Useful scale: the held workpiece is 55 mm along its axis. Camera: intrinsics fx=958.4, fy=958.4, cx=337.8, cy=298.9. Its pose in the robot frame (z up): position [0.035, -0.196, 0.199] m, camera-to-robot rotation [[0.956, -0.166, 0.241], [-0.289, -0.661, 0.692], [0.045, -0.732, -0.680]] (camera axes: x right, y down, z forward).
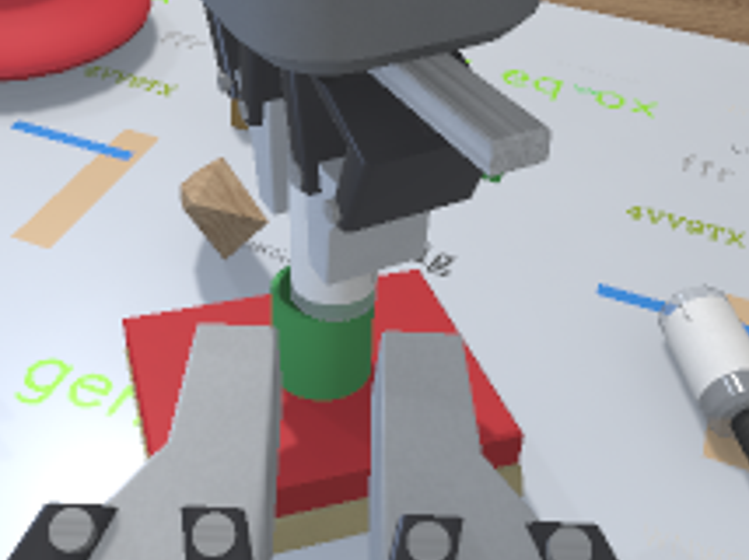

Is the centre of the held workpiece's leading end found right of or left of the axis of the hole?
Right
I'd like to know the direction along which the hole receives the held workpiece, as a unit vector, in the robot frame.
[0.00, -0.10, -1.00]
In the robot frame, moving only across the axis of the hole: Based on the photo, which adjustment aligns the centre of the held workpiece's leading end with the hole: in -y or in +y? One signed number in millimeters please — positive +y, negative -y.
6.4
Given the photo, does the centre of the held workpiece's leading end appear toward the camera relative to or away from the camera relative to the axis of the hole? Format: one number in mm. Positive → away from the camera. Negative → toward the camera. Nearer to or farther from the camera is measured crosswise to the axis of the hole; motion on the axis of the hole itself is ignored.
-5.9
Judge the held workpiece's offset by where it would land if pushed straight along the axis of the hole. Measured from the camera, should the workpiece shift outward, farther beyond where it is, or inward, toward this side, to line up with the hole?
Outward
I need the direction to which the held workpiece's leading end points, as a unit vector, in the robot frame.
[0.00, -0.12, -0.99]
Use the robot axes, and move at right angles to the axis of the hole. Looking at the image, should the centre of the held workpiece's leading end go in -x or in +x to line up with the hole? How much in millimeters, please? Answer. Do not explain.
-x, 1.0 mm
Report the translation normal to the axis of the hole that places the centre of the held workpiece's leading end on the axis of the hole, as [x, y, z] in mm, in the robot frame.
[-1.0, 6.4, -0.6]
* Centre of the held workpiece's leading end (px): [334, 301]
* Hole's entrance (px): [322, 287]
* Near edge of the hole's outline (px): [322, 315]
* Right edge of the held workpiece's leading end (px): [367, 301]
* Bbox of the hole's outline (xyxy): [277, 261, 367, 315]
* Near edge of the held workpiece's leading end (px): [334, 321]
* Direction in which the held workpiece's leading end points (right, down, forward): [-0.01, 0.81, 0.59]
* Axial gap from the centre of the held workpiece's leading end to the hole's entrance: 0.3 mm
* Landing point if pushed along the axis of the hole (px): [334, 302]
